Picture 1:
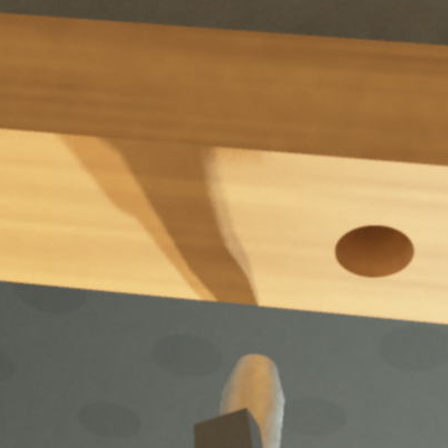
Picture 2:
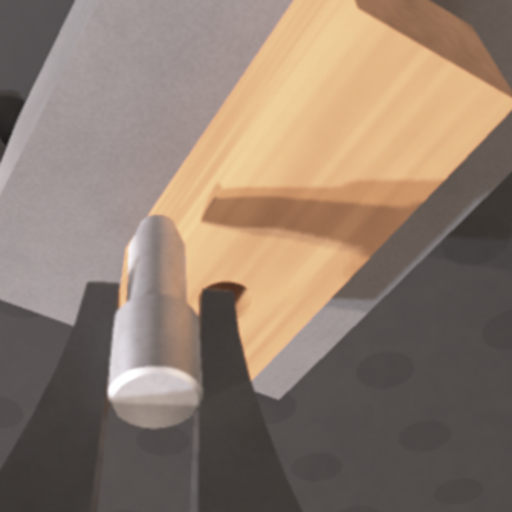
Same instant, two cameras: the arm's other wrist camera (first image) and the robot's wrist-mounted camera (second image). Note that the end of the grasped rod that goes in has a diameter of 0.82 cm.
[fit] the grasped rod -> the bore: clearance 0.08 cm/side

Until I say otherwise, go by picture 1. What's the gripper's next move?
Tilt the grasped rod's tail end 3 degrees to the right, pivoting on its tip. Shift the grasped rod 15.1 mm to the right and 18.3 mm toward the viewer. Then guide it straight in.
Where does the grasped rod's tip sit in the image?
(256, 366)
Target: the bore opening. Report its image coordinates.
(374, 252)
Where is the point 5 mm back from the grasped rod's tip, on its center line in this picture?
(252, 397)
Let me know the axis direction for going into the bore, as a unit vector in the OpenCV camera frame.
[0.12, -0.66, 0.74]
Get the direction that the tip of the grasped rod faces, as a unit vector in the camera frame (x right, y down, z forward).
[0.17, -0.63, 0.75]
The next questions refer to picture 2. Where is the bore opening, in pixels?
(225, 301)
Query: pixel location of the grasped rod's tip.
(157, 228)
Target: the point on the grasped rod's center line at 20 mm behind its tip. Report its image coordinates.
(156, 327)
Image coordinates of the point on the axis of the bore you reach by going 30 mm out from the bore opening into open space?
(228, 457)
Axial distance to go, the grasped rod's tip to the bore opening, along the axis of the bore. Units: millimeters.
5.1 mm
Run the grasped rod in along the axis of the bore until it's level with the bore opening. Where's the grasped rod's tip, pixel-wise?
(159, 206)
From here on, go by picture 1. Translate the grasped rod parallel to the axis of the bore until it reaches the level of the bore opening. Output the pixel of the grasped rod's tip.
(258, 336)
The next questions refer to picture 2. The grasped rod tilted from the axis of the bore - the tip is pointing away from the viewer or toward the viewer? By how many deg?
away, 2 degrees
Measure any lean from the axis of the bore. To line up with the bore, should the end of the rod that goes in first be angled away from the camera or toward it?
toward
